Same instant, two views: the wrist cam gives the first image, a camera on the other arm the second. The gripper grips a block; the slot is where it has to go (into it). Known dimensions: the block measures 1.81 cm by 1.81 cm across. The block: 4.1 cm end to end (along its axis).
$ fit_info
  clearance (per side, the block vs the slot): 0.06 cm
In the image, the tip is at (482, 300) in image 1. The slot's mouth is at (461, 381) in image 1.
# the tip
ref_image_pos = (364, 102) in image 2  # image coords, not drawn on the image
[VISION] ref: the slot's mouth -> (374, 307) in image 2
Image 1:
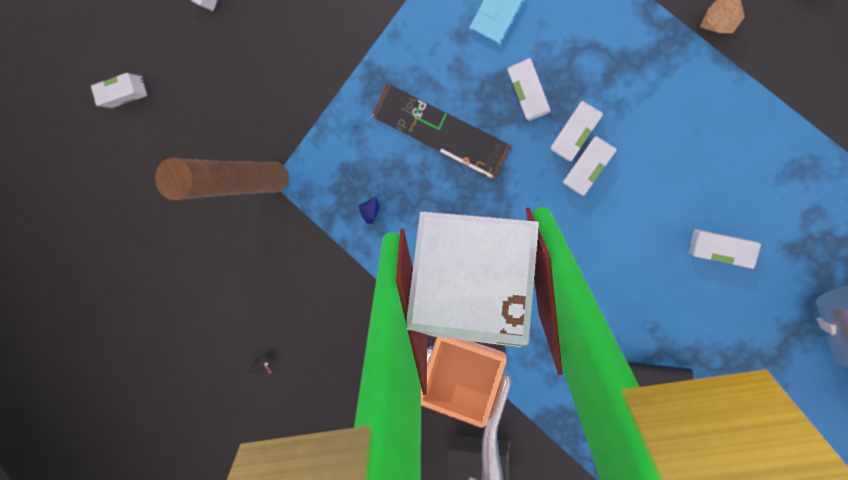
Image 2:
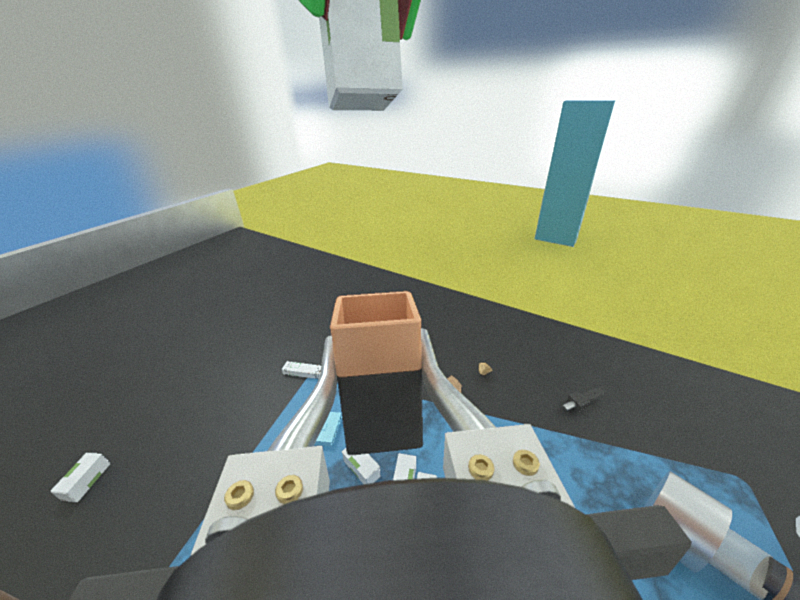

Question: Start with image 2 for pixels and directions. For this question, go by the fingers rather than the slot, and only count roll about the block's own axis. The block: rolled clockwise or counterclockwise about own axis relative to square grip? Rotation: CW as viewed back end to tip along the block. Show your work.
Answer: Across its tip, its midline runs from (336, 102) to (390, 103)
Square in the fingers, that would run from (338, 100) to (387, 105)
So it's rolled about 15° clockwise
Answer: Clockwise
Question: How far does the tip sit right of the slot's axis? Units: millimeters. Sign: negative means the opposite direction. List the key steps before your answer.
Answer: Tip at (364, 102), slot at (374, 307)
Gap along the axis ≈ 53.5 mm
Pushed straight in, it lands at (376, 278)
Its miss has a component of 3.2 px right
Scale that way ≈ 3.22 px/mm
Offset = 3.2 / 3.22 = 1.0 mm
Answer: 1.0
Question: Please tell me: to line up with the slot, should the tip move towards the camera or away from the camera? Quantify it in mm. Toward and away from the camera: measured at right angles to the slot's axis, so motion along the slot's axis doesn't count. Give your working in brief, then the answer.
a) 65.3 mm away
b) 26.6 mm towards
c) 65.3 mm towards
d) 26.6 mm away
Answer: Tip at (364, 102), slot at (374, 307)
Gap along the axis ≈ 53.5 mm
Pushed straight in, it lands at (376, 278)
Its miss has a component of 28.2 px away from the camera
Scale that way ≈ 1.06 px/mm
Offset = 28.2 / 1.06 = 26.6 mm
Answer: b
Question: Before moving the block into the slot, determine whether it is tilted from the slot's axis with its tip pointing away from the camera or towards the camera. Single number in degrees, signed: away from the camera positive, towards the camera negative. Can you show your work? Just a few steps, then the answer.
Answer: If it were straight, the block would be seen about 100° from end-on
It's seen about 105° from end-on
Its back end leans 105 - 100 = 5° away from the camera, so its tip points towards the camera
Answer: -5
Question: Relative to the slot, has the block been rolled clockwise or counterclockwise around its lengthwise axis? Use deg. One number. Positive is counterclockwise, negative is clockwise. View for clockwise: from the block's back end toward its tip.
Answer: 12
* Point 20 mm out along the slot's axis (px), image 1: (455, 391)
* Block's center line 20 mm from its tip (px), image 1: (478, 290)
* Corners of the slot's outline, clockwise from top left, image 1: (441, 340), (500, 361), (481, 422), (422, 400)
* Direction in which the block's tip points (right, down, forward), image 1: [0.14, 0.20, 0.97]
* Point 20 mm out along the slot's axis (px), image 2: (369, 233)
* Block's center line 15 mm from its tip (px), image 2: (358, 42)
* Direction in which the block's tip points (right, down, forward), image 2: [0.07, 0.96, 0.27]
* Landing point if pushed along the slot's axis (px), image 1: (490, 299)
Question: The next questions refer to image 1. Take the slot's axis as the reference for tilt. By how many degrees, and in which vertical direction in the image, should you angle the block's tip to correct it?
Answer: 6° up
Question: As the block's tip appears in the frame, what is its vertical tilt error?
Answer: Tip tilted down
